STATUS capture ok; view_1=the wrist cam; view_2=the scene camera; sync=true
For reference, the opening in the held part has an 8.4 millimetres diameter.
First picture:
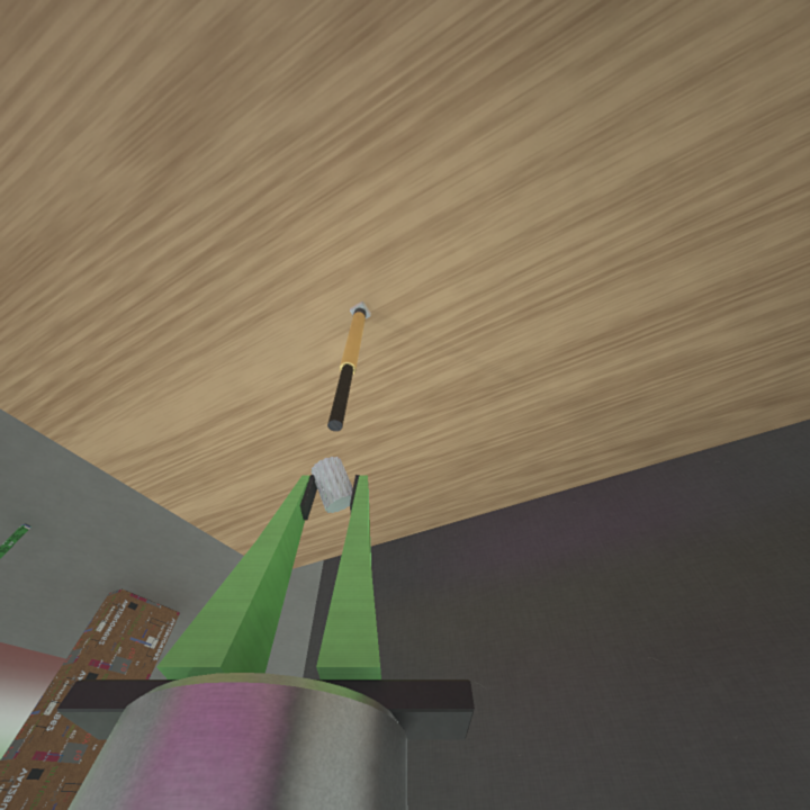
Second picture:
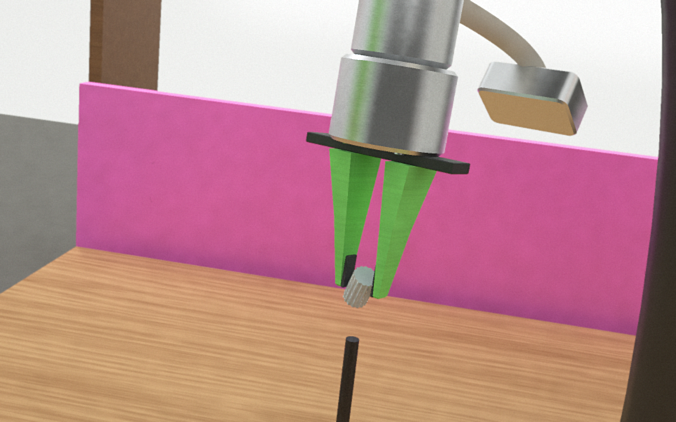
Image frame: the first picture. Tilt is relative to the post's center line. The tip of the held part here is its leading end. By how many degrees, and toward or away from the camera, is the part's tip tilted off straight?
8 degrees, toward the camera.
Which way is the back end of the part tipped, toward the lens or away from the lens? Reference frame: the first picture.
Away from the lens
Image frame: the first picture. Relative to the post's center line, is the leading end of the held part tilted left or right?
left
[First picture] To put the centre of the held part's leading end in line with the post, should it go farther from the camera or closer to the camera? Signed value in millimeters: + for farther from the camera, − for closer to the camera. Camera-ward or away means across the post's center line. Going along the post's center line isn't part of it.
-1.9
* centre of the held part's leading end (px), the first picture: (326, 465)
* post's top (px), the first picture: (335, 426)
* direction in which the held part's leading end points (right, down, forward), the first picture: [-0.46, -0.73, 0.51]
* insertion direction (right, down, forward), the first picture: [-0.02, -0.62, 0.79]
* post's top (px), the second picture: (352, 339)
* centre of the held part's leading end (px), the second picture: (354, 298)
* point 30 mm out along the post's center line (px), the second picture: (358, 291)
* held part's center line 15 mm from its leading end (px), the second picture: (363, 282)
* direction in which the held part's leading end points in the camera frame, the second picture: [-0.29, 0.68, 0.68]
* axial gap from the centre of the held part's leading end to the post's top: 26.0 mm
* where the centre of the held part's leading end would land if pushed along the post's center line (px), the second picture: (350, 339)
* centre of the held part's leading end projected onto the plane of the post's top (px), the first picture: (334, 428)
